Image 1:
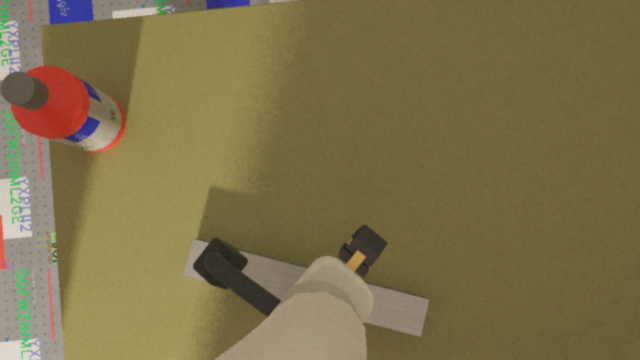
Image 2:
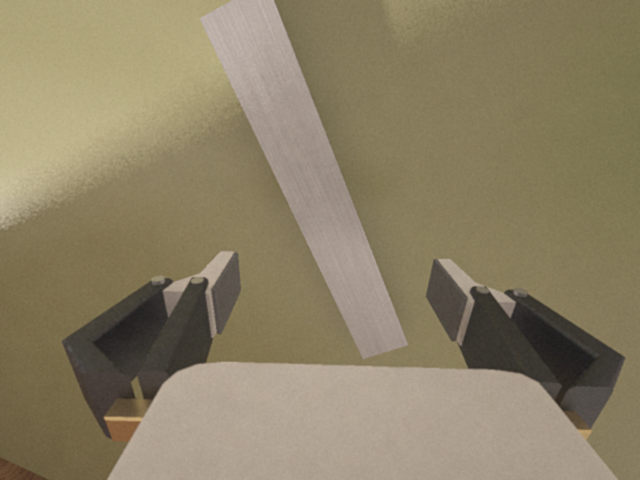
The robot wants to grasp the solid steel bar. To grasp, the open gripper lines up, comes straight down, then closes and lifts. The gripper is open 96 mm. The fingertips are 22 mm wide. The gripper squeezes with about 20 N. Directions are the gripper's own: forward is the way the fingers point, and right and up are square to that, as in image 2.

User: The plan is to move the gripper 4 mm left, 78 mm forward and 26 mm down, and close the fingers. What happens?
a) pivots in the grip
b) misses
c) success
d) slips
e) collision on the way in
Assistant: a

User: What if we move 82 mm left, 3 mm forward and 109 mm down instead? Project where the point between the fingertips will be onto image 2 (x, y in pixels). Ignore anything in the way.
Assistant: [200, 412]

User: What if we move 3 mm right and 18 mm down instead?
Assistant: [338, 303]
